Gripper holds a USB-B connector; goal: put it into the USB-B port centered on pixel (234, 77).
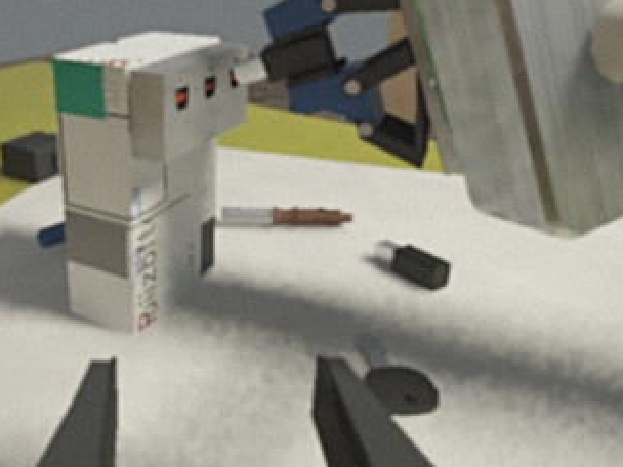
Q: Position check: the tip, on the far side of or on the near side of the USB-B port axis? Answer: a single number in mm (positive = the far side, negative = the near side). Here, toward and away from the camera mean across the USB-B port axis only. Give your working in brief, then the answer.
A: Tip at (238,73), USB-B port at (234,77)
Gap along the axis ≈ 4.7 mm
Pushed straight in, it lands at (227,72)
Its miss has a component of 8.1 px to the near side
Scale that way ≈ 1.2 px/mm
Offset = 8.1 / 1.2 = 6.8 mm
Final answer: -6.8

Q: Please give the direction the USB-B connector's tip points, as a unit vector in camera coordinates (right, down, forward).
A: [-0.84, 0.17, 0.52]

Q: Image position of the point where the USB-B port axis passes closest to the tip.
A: (245,78)

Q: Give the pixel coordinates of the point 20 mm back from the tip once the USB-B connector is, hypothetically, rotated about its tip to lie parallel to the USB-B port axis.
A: (288,79)
